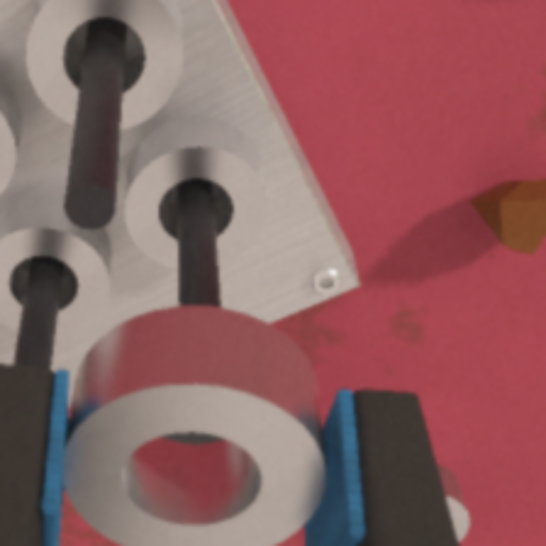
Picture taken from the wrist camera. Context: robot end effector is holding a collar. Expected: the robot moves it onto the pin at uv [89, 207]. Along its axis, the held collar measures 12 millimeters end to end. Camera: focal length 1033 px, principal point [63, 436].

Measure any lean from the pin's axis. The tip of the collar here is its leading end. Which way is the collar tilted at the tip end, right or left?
Right
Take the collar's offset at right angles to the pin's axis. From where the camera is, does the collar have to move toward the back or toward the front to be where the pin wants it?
front
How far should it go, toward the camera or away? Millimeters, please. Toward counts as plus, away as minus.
+1.5 mm
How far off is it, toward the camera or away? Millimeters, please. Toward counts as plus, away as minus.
-1.5 mm
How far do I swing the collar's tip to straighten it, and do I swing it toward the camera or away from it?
2°, away from the camera
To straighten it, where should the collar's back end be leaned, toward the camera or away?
It should be leaned toward the camera.
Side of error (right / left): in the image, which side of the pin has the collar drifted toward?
Right
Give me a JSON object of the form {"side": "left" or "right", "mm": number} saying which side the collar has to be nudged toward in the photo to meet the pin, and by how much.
{"side": "left", "mm": 13.4}
